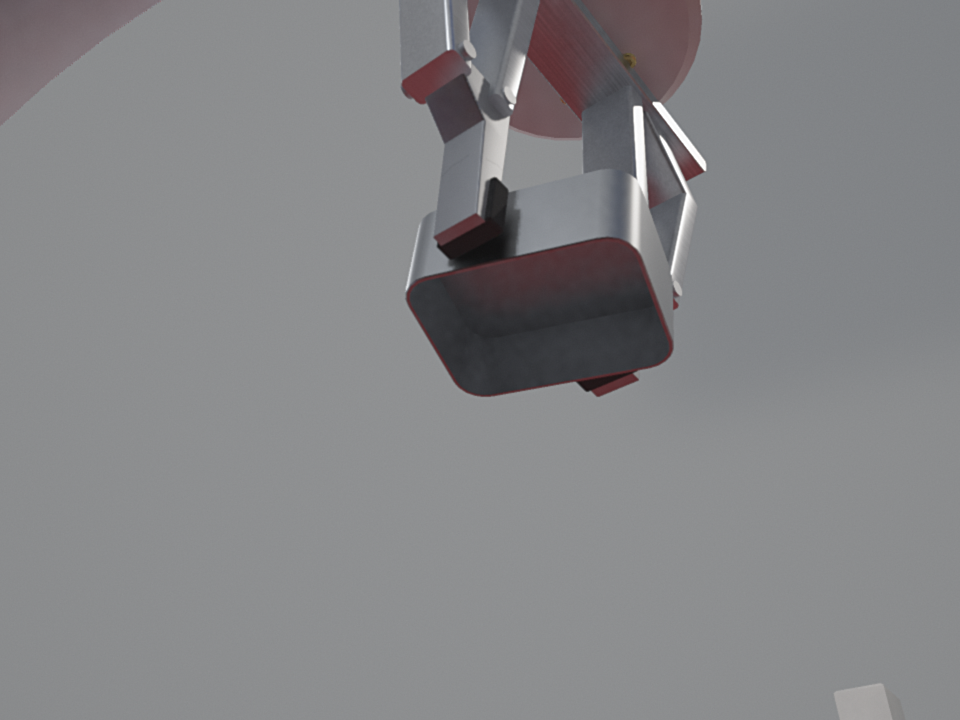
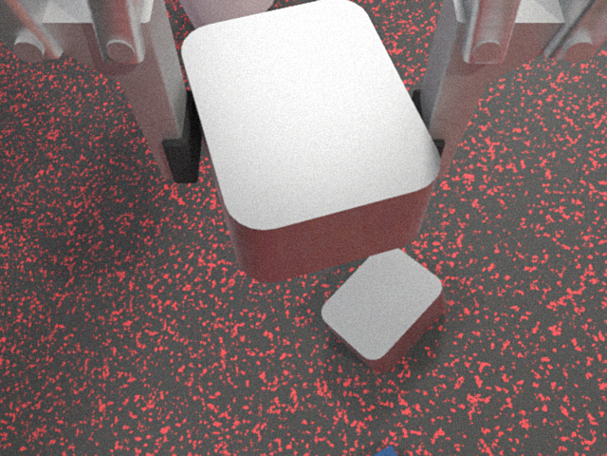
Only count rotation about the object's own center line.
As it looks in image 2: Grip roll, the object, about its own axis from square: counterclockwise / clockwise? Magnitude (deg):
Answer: counterclockwise, 17.2°

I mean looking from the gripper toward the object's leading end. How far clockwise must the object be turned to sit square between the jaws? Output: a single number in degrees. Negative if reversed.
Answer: 17.2

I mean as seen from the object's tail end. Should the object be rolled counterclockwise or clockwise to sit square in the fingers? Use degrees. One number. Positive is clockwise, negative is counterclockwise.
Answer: 17.2
